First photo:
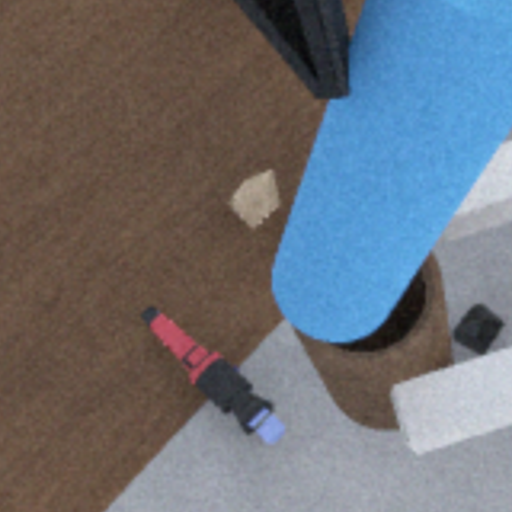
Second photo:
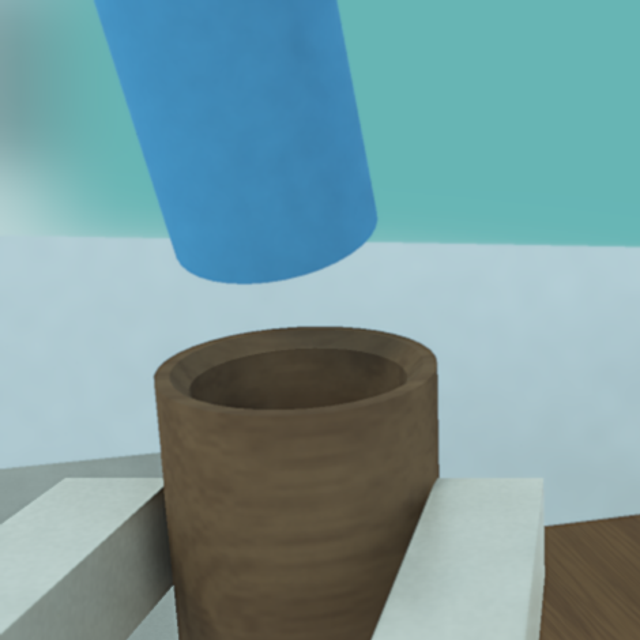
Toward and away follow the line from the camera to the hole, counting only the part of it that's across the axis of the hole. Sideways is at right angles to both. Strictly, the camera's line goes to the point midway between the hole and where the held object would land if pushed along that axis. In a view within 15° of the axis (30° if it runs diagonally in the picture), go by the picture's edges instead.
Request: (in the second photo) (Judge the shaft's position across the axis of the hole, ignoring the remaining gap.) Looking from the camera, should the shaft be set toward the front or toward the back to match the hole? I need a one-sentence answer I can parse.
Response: It should be set toward the front.
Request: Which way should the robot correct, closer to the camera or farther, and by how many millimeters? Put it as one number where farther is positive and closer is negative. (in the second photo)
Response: -5.5 mm
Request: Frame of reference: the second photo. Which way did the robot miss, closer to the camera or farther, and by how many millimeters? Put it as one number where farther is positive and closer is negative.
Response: +5.5 mm
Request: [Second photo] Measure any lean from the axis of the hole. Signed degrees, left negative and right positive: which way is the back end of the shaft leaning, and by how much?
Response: -9°
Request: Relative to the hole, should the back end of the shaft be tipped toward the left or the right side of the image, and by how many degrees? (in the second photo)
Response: Toward the right side, 9 degrees
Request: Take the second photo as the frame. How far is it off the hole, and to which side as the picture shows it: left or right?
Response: 1.7 mm to the left
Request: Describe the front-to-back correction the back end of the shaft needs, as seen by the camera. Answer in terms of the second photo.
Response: Leaning away from the camera
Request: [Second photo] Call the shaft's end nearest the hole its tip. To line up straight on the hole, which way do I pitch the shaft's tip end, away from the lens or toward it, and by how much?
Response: Toward the lens, 16°
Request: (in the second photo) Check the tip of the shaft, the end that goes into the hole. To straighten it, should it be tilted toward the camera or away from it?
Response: Toward the camera
